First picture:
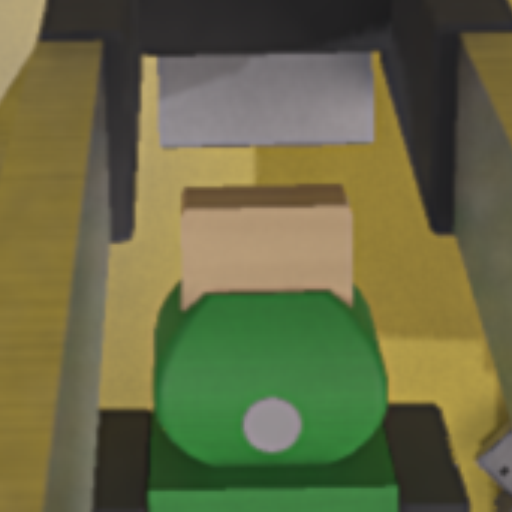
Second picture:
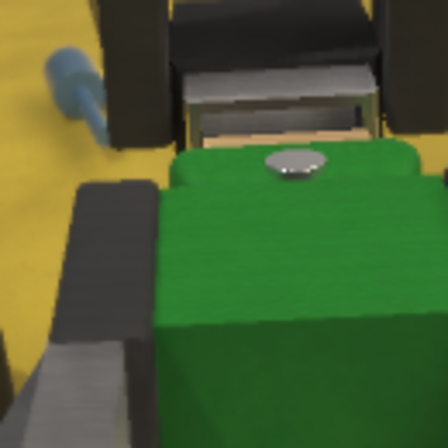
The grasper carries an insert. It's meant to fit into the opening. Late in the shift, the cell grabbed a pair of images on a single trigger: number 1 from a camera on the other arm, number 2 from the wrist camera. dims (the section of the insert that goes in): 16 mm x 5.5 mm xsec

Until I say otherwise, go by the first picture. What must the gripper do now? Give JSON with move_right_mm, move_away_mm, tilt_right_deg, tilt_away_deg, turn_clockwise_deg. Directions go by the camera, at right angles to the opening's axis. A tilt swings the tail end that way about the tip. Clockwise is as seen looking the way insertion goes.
{"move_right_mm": 0.0, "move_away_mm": 0.0, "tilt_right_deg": 0, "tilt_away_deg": 0, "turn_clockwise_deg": 0}
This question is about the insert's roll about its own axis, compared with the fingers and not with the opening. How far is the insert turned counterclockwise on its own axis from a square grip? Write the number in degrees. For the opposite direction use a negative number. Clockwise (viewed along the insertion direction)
0.0
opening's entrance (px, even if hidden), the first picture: (263, 129)
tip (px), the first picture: (264, 196)
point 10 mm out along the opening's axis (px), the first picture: (265, 230)
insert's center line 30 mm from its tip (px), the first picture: (269, 488)
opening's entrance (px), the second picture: (282, 137)
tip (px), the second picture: (286, 158)
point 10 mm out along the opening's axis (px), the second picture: (288, 170)
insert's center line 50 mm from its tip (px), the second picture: (326, 399)
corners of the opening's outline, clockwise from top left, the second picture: (200, 113), (362, 105), (363, 160), (203, 168)
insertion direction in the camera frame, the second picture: [-0.01, -0.27, 0.96]
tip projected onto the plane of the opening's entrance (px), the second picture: (282, 137)
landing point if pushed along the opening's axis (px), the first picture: (263, 129)
